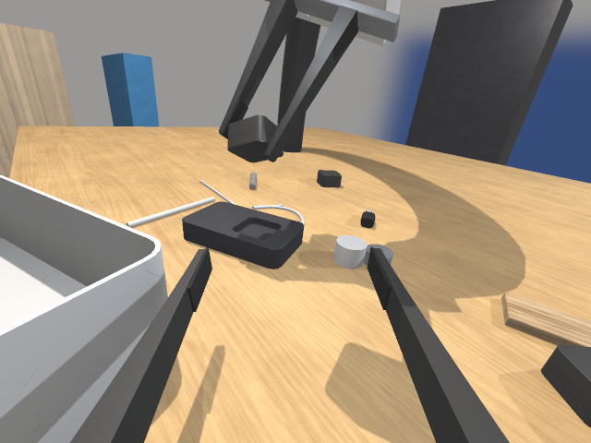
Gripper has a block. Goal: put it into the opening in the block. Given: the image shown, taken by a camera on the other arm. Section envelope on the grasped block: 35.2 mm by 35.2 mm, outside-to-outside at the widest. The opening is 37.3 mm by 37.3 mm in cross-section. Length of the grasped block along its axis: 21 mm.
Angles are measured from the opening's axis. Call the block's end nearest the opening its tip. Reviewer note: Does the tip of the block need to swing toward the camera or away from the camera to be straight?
The tip needs to swing 34.4° away from the camera.
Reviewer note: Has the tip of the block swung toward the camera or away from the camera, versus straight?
The tip has swung 34.4° toward the camera.
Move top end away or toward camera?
toward
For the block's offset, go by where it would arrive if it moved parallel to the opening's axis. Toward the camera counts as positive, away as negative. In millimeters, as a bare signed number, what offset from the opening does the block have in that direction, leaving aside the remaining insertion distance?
7.4
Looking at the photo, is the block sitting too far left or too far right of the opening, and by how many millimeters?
Too far left, 3.5 mm
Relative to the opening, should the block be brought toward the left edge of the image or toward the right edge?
It should be brought toward the right edge.
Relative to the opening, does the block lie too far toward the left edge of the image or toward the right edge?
It lies too far toward the left edge.
